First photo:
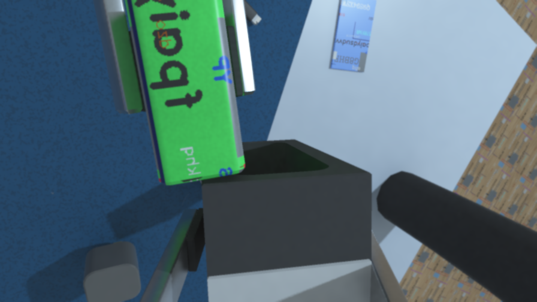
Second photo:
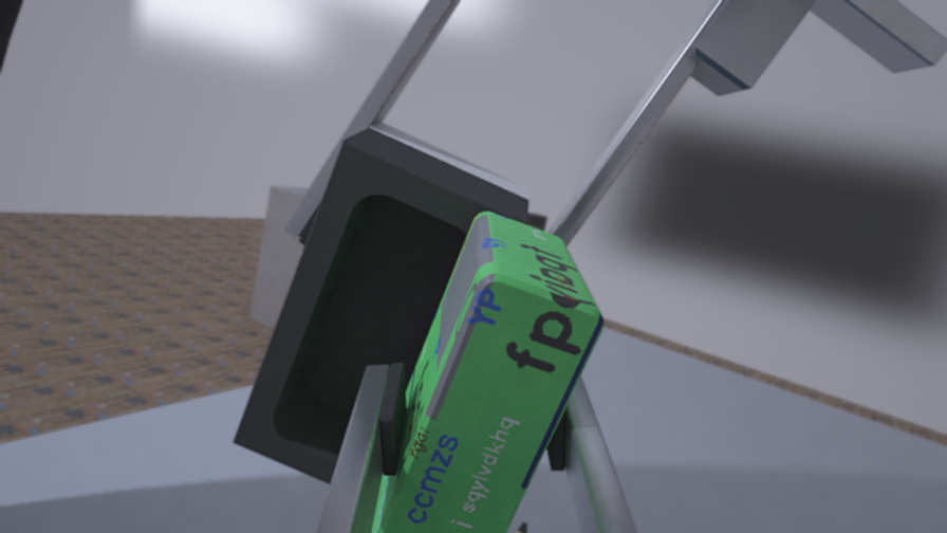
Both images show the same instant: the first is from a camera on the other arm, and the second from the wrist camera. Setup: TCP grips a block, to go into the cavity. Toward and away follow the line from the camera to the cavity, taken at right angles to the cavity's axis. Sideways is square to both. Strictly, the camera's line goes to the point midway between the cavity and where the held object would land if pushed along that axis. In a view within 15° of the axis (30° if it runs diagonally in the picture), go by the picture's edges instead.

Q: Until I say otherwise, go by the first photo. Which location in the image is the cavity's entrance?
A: [263, 154]
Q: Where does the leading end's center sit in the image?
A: [198, 156]
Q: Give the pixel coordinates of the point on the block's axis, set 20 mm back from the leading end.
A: [186, 82]
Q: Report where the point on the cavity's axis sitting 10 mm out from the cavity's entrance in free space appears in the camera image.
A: [262, 121]
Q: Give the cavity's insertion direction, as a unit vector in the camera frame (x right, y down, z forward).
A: [0.04, 0.99, 0.14]
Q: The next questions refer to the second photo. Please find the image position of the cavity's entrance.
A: [367, 342]
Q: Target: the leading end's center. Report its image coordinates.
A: [473, 346]
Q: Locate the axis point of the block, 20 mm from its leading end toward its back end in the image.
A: [474, 396]
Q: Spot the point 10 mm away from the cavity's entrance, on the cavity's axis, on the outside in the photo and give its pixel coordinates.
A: [354, 364]
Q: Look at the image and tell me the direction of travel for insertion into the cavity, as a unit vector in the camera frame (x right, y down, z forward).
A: [0.09, -0.31, 0.95]
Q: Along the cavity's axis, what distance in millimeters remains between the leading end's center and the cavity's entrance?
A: 2 mm
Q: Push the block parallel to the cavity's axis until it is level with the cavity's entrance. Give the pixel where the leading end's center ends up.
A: [474, 342]
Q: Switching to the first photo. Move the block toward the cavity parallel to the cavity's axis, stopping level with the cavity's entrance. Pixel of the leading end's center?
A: [199, 163]
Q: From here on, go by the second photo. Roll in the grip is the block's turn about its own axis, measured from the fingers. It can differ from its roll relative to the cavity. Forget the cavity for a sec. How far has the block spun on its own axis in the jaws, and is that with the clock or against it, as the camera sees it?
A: 22 degrees with the clock
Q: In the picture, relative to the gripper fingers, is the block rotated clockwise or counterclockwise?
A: It's rotated clockwise.
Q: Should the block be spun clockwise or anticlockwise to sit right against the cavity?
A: clockwise
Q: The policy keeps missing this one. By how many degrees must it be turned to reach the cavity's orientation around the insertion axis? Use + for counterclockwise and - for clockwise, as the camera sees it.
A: -3°
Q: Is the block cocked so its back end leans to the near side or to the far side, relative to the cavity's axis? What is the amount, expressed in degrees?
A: 3° to the near side
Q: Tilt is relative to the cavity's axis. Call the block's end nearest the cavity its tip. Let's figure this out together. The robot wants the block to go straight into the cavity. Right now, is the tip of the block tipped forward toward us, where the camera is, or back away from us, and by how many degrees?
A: Back away from us, 3 degrees.
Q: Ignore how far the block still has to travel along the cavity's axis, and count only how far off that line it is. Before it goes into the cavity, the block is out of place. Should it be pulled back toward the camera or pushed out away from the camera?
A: Pushed out
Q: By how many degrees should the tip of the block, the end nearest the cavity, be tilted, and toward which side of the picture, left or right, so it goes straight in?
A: 6° to the right
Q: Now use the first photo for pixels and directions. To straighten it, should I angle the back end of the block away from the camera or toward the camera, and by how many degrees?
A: Away from the camera, 3 degrees
